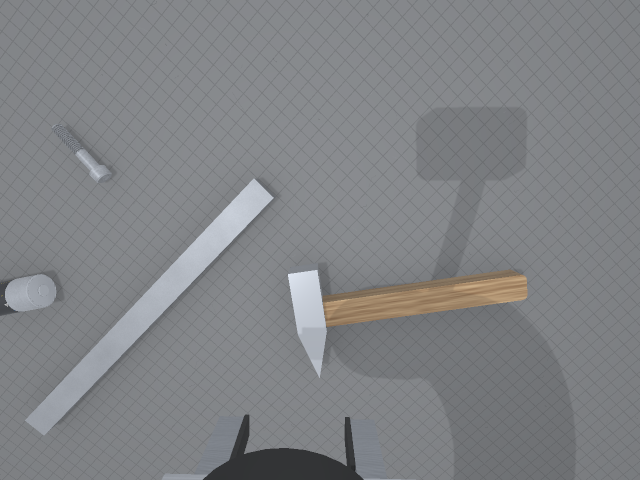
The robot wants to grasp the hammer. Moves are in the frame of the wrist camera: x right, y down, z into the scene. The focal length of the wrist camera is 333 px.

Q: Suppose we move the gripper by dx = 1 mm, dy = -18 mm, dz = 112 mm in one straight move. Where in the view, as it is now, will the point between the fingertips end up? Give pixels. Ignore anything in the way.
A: [307, 329]

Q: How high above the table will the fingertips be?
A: -6 mm

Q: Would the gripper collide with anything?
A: Yes.
